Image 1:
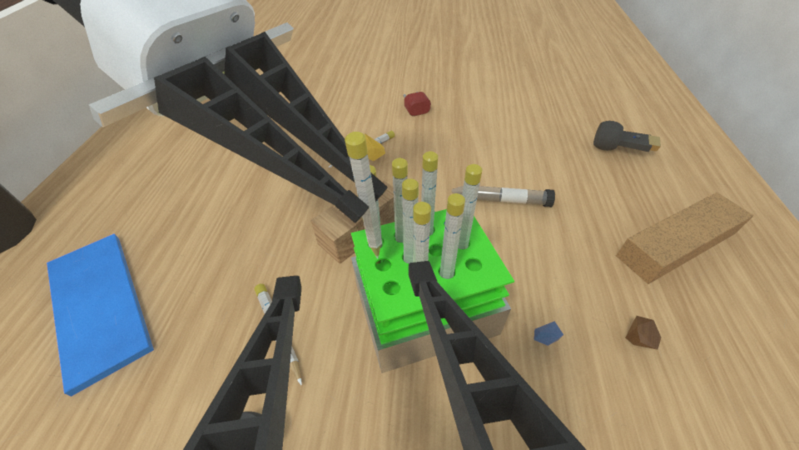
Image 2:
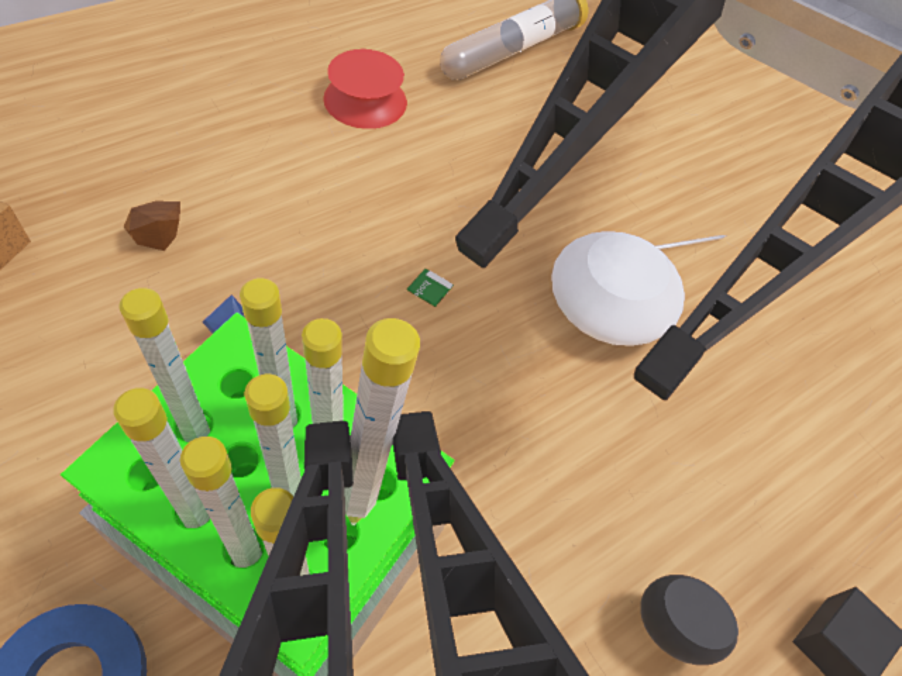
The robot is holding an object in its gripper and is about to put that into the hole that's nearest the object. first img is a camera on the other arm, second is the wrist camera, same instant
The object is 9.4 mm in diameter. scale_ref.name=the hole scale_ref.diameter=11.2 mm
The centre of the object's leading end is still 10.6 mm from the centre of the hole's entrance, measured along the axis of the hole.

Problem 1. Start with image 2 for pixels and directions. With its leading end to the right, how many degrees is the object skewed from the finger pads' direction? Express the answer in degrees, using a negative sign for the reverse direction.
-8

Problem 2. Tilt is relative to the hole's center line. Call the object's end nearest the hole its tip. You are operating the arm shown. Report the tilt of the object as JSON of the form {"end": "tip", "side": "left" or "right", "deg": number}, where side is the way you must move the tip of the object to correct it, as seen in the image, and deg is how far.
{"end": "tip", "side": "right", "deg": 4}

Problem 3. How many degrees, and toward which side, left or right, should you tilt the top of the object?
4 degrees, left

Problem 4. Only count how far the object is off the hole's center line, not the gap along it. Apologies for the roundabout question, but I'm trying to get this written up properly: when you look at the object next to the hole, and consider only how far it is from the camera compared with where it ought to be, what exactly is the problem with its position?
It's too close to the camera
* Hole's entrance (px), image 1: (383, 263)
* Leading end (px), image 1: (377, 258)
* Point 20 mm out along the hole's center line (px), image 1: (381, 245)
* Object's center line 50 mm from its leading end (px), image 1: (368, 208)
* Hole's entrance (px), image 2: (339, 532)
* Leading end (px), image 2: (353, 523)
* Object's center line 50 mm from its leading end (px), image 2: (368, 453)
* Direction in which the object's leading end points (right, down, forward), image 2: [-0.18, 0.54, 0.82]
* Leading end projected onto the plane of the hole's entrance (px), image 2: (353, 534)
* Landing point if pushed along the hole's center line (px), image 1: (378, 267)

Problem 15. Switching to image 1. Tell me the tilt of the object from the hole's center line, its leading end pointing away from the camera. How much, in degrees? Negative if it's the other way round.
3

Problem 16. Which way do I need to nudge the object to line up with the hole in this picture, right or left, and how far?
Right, 3.3 mm
